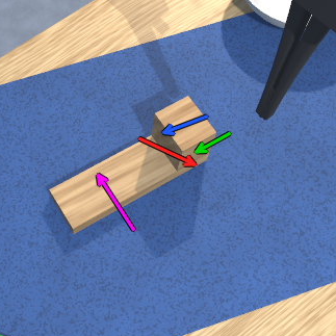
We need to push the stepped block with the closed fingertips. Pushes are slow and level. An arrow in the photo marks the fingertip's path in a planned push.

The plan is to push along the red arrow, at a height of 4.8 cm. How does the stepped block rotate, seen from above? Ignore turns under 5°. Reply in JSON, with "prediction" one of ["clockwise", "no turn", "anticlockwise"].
{"prediction": "no turn"}
